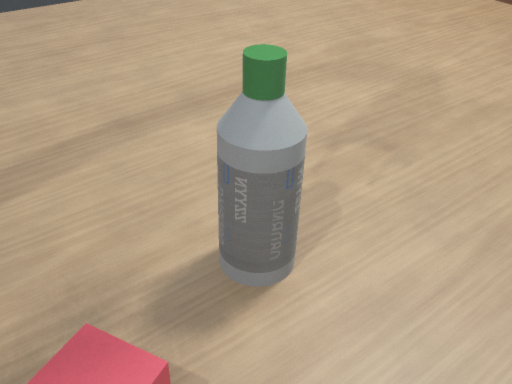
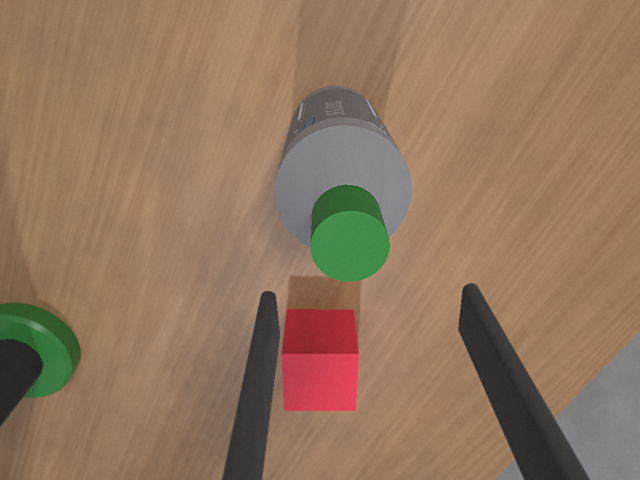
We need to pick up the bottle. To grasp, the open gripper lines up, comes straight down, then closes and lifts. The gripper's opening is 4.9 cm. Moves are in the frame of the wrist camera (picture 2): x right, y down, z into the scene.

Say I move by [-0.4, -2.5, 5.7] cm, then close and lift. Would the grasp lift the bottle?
Yes
